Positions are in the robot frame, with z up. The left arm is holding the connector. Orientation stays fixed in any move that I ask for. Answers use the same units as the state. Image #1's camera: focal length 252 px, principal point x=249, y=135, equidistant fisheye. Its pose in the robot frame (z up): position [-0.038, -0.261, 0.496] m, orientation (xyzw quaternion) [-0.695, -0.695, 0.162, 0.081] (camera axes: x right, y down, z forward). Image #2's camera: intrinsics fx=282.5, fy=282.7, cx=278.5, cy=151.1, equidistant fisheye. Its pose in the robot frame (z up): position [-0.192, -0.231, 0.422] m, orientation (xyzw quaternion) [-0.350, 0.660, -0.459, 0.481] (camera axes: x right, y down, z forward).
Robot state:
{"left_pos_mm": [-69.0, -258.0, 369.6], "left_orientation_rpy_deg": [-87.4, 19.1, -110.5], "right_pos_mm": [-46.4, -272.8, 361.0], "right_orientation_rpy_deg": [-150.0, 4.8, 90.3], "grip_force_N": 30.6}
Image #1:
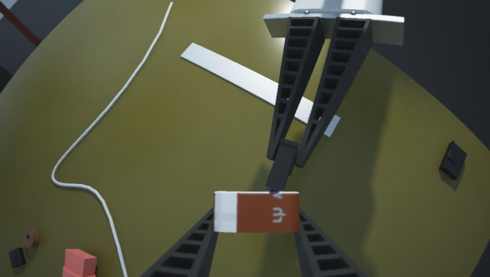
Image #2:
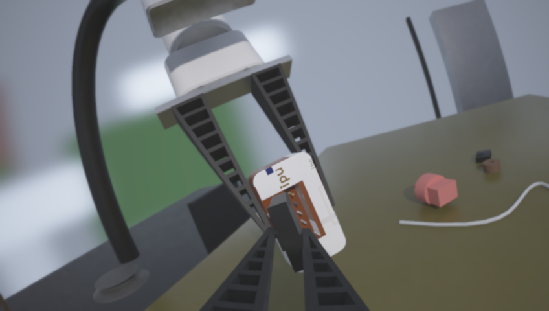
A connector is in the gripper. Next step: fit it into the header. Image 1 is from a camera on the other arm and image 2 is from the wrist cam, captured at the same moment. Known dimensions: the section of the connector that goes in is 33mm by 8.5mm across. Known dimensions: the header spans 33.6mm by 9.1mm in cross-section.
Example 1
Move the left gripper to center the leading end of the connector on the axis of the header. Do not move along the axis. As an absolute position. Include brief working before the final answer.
Now at [-69.0, -258.0, 369.6]
Move by [0.1, -8.4, 0.8]
x: -69.0 + 0.1 = -68.9
y: -258.0 - 8.4 = -266.4
z: 369.6 + 0.8 = 370.4
So: [-68.9, -266.4, 370.4]

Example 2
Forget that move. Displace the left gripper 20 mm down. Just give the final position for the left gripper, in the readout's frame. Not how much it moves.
[-69.0, -258.0, 349.6]
